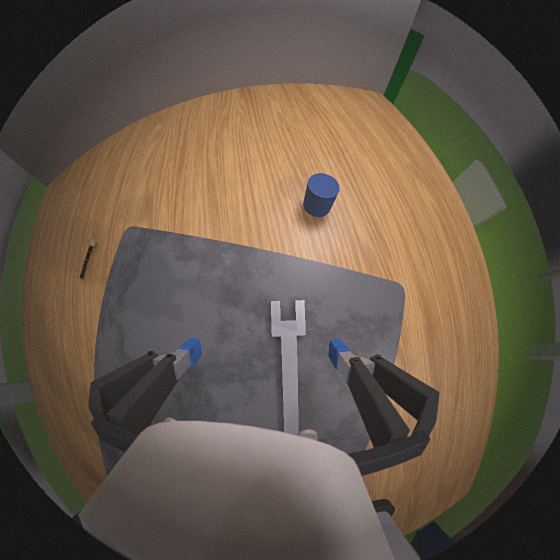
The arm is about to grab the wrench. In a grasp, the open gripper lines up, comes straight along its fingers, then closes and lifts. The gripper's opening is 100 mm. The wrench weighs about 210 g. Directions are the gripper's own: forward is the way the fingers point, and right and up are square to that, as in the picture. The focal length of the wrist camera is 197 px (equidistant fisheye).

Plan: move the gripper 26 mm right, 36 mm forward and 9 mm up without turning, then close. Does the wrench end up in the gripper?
No.

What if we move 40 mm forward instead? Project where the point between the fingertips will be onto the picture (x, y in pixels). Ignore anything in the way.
[266, 333]

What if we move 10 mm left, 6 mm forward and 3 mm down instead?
[251, 350]

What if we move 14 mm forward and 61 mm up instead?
[263, 269]
